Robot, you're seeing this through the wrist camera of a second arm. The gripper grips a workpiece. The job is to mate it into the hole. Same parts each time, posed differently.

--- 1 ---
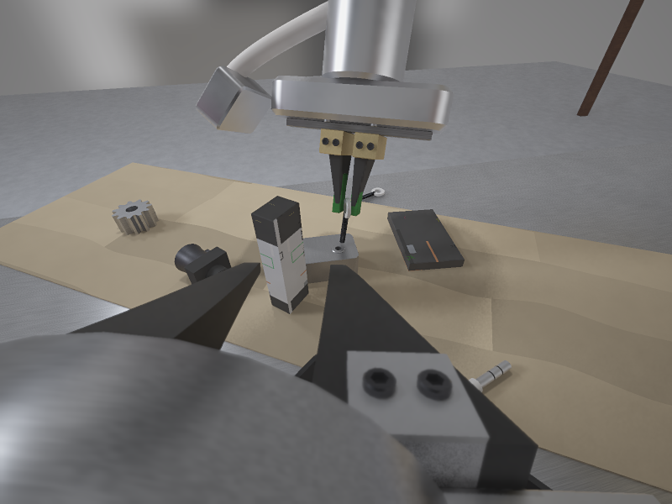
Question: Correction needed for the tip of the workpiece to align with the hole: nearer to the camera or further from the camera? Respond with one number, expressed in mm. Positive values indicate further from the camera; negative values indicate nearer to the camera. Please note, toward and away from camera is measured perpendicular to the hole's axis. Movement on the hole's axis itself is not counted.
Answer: -6.8
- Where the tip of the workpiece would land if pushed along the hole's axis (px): [342, 243]
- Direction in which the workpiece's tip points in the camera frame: [-0.10, 0.73, 0.67]

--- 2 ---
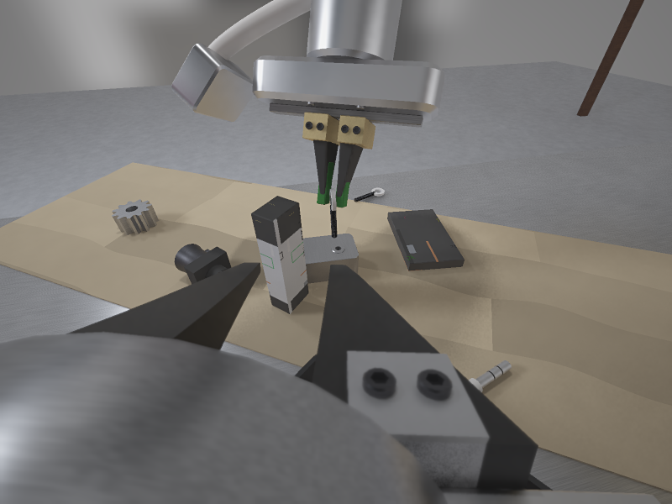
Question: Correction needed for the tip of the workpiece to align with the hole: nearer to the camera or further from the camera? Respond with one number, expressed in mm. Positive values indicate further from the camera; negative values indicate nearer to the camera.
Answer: +3.0
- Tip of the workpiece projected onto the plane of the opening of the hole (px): [334, 250]
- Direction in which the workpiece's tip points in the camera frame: [0.03, 0.73, 0.68]

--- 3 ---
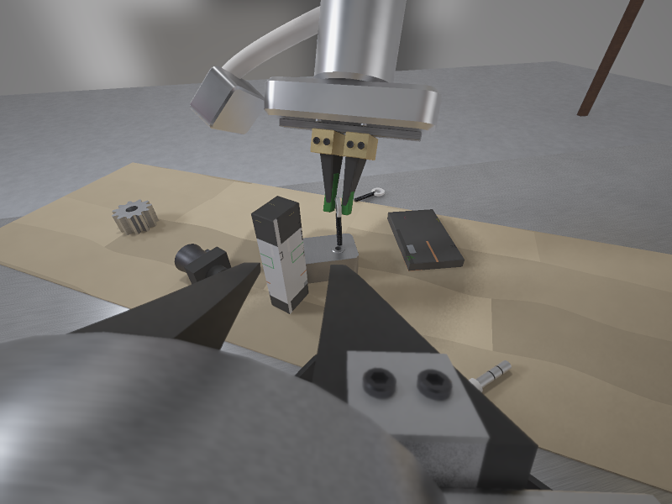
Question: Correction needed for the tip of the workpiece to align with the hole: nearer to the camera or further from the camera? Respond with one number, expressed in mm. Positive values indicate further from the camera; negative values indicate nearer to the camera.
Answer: -3.6
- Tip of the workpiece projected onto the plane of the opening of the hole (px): [339, 245]
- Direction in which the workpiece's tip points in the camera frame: [0.04, 0.84, 0.55]

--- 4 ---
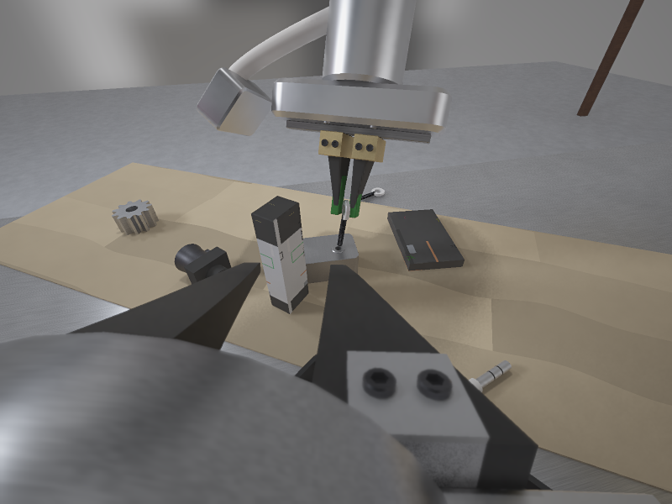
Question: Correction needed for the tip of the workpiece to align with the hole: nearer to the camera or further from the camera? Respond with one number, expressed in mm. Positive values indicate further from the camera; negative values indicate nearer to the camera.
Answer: -4.0
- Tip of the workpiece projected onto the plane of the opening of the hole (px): [339, 245]
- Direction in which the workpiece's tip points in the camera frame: [-0.13, 0.76, 0.64]

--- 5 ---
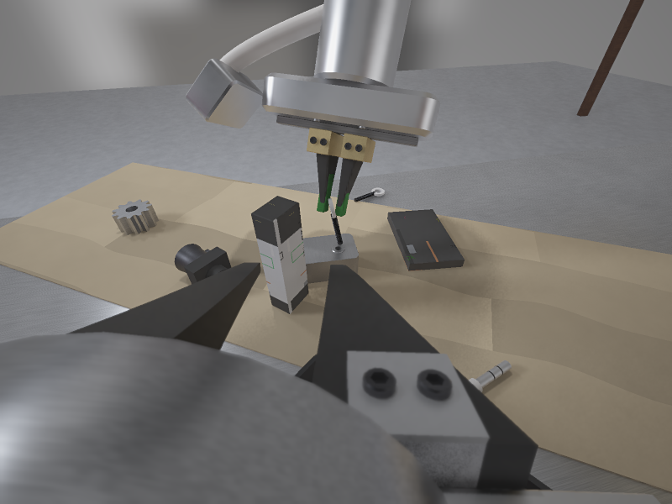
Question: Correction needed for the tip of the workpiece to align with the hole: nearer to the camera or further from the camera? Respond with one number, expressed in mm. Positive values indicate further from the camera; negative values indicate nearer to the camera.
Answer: -5.4
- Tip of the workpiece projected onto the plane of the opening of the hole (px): [340, 244]
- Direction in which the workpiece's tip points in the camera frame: [0.20, 0.78, 0.60]

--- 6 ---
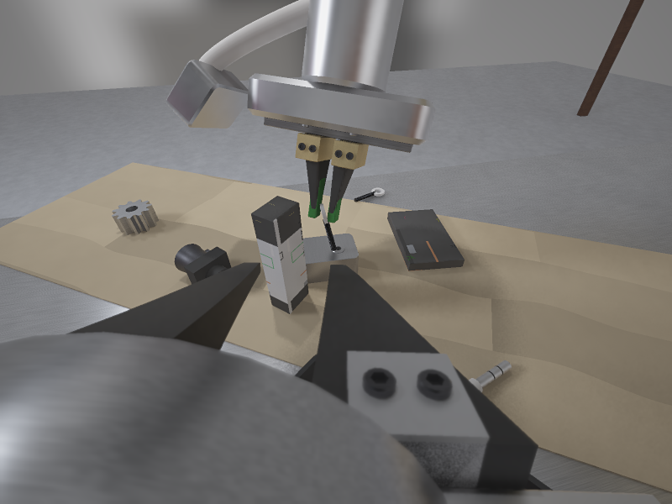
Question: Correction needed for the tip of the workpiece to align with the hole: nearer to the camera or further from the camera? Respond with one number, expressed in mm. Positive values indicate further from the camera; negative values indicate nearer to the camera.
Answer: +3.3
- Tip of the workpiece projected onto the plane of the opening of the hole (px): [334, 250]
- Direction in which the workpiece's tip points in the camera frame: [0.22, 0.79, 0.57]
